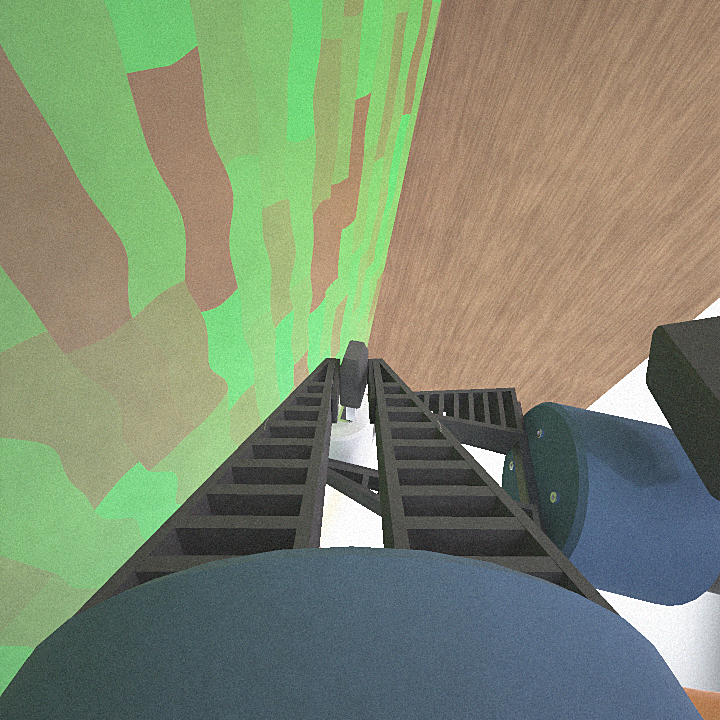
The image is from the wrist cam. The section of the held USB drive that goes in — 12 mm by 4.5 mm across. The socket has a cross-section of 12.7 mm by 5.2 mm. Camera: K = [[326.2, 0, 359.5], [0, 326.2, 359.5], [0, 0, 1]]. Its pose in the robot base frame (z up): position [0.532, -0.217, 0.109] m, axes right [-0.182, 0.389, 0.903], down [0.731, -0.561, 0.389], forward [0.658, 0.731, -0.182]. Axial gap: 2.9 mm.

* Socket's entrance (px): (348, 409)
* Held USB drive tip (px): (353, 410)
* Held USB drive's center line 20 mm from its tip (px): (353, 382)
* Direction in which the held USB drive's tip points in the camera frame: [-0.02, 0.73, 0.69]
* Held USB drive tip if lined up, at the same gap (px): (348, 406)
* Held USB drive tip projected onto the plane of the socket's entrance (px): (353, 414)

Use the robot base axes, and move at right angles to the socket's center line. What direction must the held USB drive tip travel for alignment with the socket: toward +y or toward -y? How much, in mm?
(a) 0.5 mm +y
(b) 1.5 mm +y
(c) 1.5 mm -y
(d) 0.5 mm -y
b

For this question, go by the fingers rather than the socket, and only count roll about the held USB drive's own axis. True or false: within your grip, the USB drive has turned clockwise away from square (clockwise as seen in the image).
True

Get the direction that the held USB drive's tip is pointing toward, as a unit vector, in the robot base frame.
[0.99, 0.09, 0.14]

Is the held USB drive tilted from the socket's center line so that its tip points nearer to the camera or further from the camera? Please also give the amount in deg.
0.0 degrees

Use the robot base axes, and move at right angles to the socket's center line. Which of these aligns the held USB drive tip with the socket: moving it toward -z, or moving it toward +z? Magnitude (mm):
-z, 3.4 mm

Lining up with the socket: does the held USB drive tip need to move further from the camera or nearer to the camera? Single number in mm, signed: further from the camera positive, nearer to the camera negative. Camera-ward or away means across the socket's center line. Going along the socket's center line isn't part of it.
2.8

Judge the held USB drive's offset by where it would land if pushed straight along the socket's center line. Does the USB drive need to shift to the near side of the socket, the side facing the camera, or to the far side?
far

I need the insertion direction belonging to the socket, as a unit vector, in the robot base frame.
[0.99, 0.09, 0.14]
